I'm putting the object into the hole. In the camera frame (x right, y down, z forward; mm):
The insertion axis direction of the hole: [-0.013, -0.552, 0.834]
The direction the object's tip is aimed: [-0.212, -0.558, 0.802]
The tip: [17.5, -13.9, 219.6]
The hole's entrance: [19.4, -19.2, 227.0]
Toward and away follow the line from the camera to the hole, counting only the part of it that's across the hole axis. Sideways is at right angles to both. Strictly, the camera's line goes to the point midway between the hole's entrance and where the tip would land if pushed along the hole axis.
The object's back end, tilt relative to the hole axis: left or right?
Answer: Right
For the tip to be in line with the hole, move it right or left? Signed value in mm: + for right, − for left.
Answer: 2.0
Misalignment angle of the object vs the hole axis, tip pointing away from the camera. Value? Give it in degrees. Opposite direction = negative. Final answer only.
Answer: -3.5
